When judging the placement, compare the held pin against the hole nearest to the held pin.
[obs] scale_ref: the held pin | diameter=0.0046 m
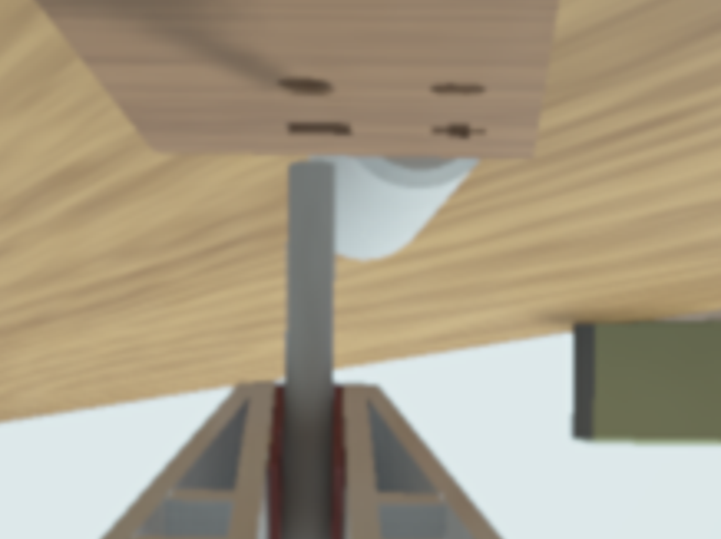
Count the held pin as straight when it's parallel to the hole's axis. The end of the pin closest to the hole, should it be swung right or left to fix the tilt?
It should be swung right.
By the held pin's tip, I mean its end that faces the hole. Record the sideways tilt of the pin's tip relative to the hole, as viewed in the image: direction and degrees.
Left, 1.7°
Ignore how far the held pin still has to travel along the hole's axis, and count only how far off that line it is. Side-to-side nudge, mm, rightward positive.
-1 mm
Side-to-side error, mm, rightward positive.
1 mm
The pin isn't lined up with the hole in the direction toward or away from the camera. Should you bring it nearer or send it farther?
Nearer
